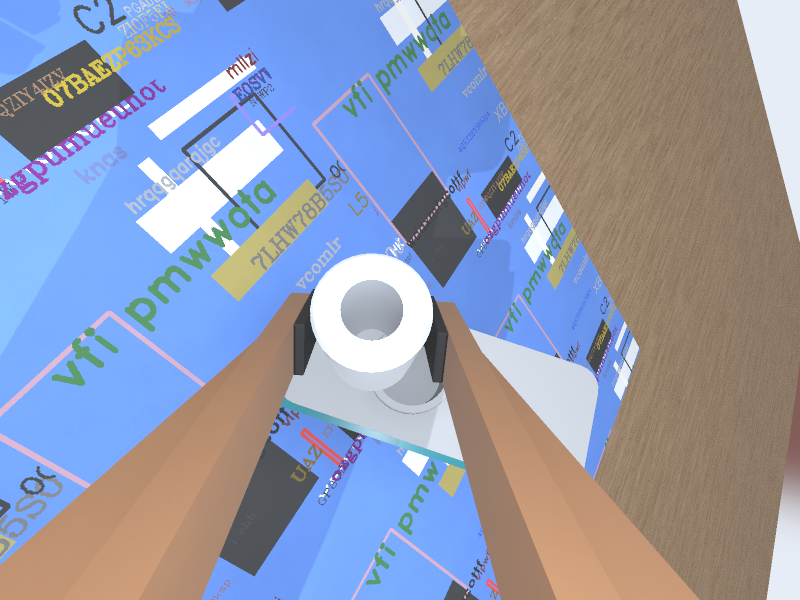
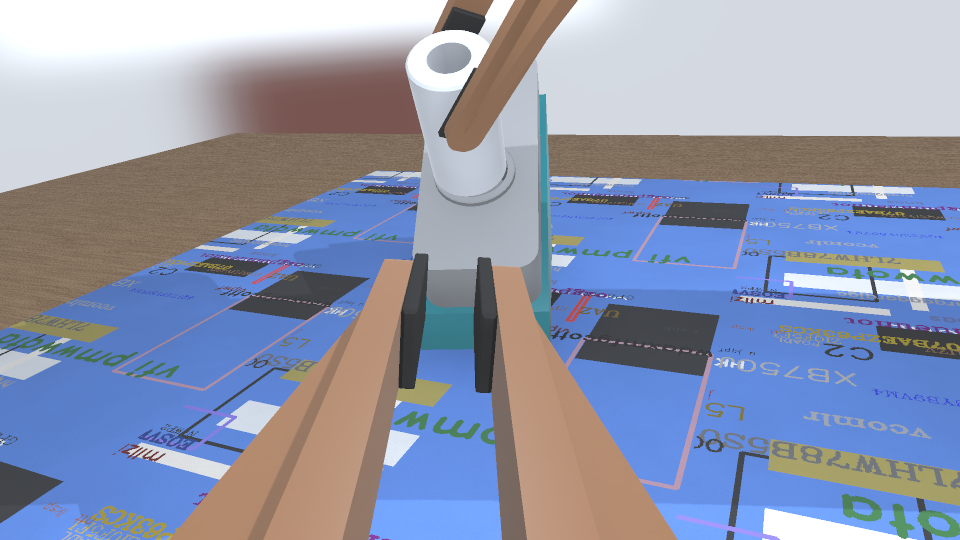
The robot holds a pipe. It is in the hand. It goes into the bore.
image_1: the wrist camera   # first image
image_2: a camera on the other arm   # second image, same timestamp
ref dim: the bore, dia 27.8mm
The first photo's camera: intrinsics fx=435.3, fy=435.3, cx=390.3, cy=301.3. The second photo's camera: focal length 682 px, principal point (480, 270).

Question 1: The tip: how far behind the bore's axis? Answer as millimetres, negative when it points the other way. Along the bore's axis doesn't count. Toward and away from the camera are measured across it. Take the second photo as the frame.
-15.9
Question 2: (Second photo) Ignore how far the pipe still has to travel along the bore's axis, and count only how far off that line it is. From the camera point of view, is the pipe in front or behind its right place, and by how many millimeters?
In front, 15.9 mm
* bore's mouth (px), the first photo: (412, 368)
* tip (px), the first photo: (371, 349)
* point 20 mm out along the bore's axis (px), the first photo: (417, 360)
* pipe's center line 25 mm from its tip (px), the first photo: (371, 334)
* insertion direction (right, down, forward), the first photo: [-0.05, 0.28, 0.96]
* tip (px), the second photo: (469, 166)
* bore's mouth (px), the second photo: (474, 170)
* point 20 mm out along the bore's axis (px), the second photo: (467, 136)
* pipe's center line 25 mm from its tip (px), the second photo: (460, 119)
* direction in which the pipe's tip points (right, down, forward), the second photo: [0.11, 0.52, 0.84]
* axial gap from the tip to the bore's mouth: 20.4 mm
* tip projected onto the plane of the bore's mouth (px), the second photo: (476, 200)
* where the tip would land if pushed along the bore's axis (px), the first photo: (371, 358)
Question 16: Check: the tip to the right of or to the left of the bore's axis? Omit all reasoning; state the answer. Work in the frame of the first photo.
left
